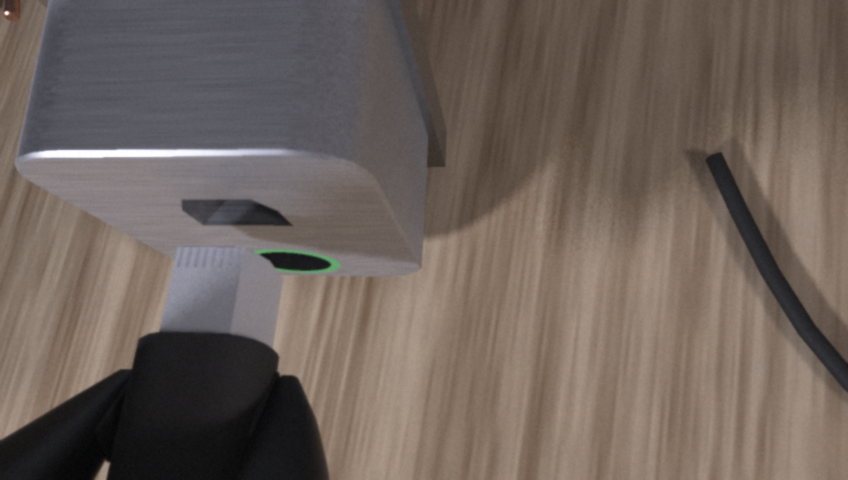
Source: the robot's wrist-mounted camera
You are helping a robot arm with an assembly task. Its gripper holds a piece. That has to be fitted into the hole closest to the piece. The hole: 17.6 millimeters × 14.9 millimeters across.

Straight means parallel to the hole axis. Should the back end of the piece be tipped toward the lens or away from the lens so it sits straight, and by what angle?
Away from the lens, 8°
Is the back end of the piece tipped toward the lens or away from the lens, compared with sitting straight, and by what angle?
Toward the lens, 8°
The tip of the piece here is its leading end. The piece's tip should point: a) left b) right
a
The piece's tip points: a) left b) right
b
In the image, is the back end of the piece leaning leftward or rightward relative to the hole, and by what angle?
Leftward, 3°
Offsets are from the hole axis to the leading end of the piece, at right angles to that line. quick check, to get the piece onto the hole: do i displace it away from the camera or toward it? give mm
toward the camera, 3.7 mm
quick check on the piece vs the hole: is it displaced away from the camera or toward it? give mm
away from the camera, 3.7 mm
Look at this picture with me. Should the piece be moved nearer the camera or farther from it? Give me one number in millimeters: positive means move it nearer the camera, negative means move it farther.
+3.7 mm
